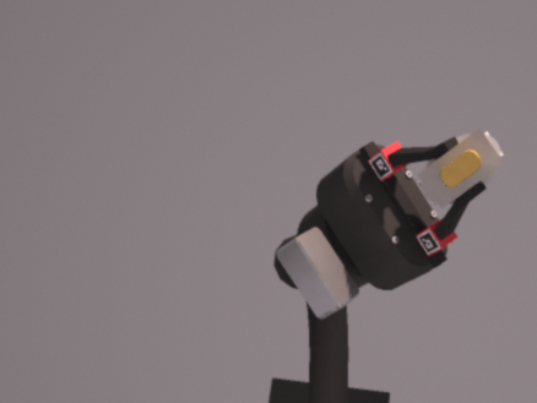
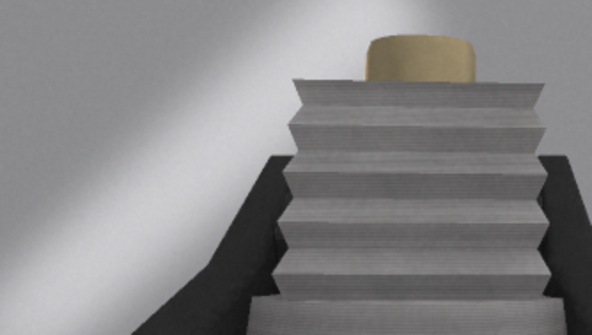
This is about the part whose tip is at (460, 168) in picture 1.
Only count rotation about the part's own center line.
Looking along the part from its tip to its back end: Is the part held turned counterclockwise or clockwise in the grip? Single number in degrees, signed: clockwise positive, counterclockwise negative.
-4
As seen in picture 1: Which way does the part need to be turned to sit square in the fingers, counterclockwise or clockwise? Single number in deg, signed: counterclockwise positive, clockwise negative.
-4
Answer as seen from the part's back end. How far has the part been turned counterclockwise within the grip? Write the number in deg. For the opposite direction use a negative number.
-4
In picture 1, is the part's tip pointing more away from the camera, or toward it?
toward
